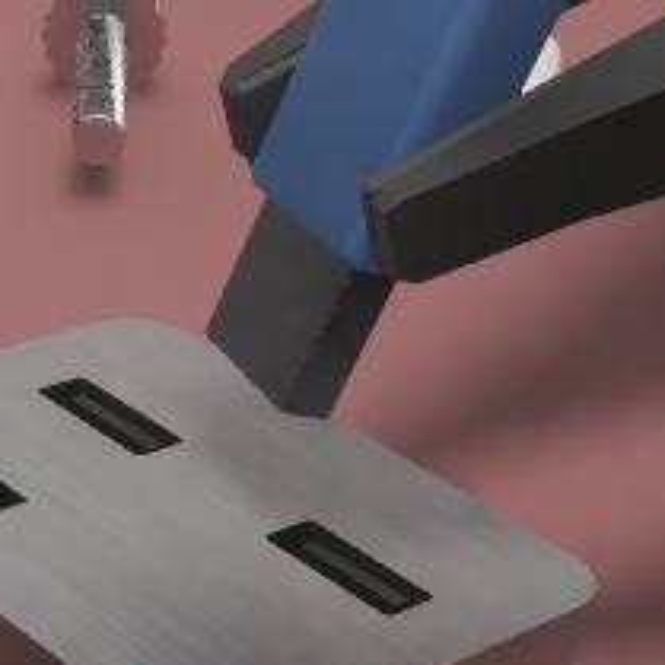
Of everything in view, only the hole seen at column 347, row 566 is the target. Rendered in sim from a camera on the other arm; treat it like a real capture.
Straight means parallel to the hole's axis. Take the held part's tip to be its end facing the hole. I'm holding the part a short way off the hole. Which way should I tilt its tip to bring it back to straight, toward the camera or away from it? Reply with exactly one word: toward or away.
away

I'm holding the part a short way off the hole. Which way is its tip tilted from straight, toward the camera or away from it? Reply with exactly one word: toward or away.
toward

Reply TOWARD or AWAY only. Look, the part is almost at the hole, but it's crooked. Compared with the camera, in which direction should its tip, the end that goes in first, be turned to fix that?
AWAY

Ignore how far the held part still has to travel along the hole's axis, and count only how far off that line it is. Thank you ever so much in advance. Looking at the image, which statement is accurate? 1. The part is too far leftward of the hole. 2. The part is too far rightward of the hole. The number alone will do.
1

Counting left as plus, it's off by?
8.8 mm

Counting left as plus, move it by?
-8.8 mm

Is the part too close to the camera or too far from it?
Too far

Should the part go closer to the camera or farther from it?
Closer

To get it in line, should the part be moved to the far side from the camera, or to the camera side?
To the camera side, 9.3 mm.

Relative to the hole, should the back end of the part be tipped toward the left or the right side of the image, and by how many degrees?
Toward the left side, 14.1 degrees

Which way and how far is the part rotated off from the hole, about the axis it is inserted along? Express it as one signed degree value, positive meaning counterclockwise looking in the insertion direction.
-13.9°

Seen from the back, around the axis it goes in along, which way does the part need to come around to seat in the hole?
Counterclockwise

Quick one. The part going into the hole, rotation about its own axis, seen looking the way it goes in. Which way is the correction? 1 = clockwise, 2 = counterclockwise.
2
